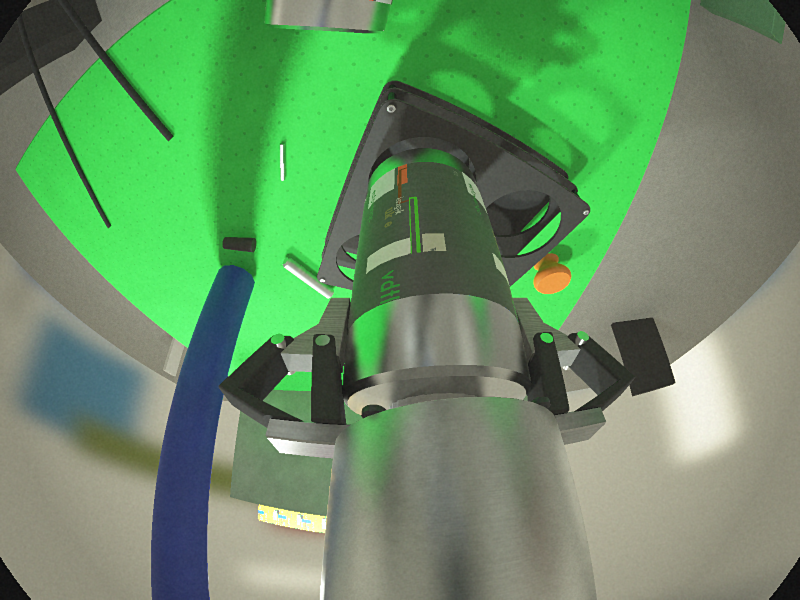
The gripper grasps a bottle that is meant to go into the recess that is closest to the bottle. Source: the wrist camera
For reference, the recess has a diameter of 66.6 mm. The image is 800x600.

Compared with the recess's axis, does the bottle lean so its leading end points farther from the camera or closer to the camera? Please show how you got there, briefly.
Leading end at (422,195)
50 mm back along its center line: (428,261)
If it were straight, that would be at (428,263)
The difference has a component of 2.1 px closer to the camera
At about 1.52 px/mm, that's 2.1 / 1.52 = 1.4 mm
Its rear end leans asin(1.4 / 50) = 2° that way, so its leading end points farther from the camera
=> farther
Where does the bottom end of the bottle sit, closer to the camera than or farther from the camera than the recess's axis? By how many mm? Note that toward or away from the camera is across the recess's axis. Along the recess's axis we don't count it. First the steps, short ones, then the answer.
Leading end at (422,195), recess at (423,185)
Gap along the axis ≈ 18.5 mm
Pushed straight in, it lands at (420,178)
Its miss has a component of 7.7 px closer to the camera
Scale that way ≈ 1.35 px/mm
Offset = 7.7 / 1.35 = 5.7 mm
=> closer, 5.7 mm
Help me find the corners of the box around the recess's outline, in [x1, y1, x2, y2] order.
[368, 137, 476, 225]
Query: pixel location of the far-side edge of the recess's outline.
(427,225)
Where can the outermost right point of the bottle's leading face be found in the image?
(473,192)
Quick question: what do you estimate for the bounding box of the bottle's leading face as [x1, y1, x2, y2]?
[370, 150, 473, 233]
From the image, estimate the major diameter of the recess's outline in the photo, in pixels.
109 px
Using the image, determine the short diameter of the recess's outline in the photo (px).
88 px
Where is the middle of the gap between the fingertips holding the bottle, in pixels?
(431,306)
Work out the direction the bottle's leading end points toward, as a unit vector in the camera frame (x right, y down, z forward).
[0.00, -0.81, 0.58]
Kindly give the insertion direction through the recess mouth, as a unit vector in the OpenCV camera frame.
[0.00, -0.83, 0.56]
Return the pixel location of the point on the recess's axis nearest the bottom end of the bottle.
(425,203)
